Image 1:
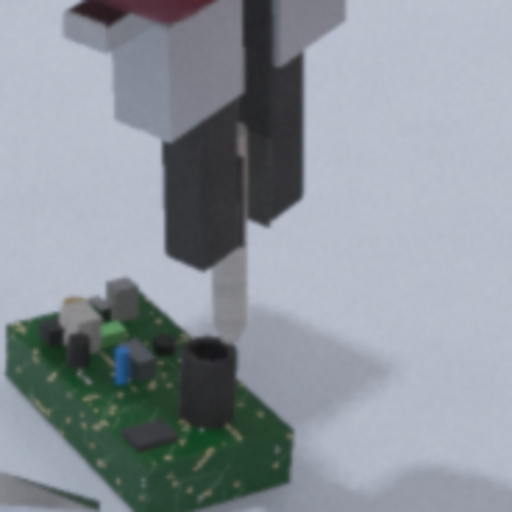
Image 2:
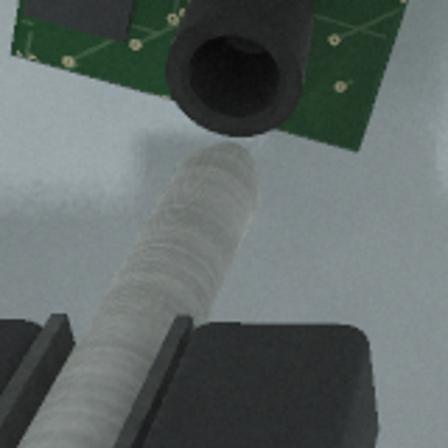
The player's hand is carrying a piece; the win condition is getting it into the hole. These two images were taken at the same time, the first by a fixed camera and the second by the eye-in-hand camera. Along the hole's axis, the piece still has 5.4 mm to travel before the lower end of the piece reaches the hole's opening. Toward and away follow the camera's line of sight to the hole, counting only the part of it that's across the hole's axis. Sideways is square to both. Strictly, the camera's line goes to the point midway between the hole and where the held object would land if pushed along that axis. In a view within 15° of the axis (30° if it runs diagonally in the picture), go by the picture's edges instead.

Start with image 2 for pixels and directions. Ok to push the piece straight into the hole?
Not yet. Tilt the piece's tail end 6° right and 3° to the near side, pivoting on its tip. Move the piece 0.002 m left and 0.005 m to the near side. Then slide it straight in.
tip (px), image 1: (230, 337)
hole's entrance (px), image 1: (210, 349)
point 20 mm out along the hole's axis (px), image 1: (215, 267)
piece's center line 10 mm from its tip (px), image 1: (230, 298)
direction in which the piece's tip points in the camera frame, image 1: [0.07, 0.85, 0.52]
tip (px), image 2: (230, 161)
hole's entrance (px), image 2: (233, 79)
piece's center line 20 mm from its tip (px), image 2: (165, 290)
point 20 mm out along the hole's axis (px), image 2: (202, 191)
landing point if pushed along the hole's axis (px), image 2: (237, 133)
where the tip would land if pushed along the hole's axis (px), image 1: (229, 359)
